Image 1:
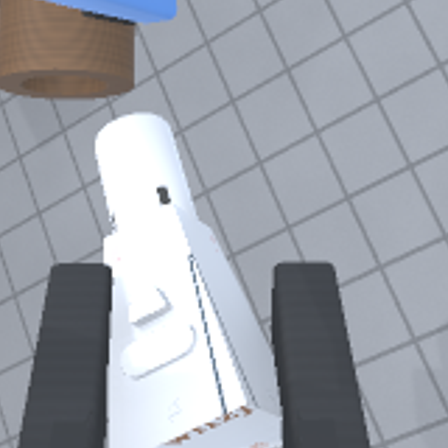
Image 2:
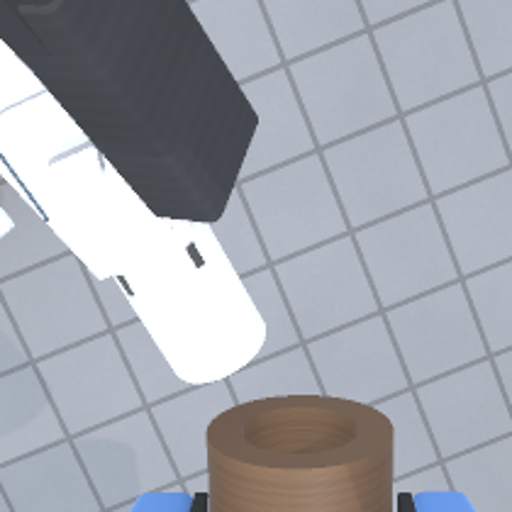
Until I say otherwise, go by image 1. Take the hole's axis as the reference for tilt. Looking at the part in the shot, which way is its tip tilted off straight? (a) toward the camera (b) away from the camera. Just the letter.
b

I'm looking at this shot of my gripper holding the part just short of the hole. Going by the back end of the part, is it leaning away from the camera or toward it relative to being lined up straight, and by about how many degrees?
Toward the camera, 25°

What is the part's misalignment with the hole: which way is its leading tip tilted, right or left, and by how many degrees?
Left, 12 degrees

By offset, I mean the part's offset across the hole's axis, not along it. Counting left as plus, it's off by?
-12.4 mm
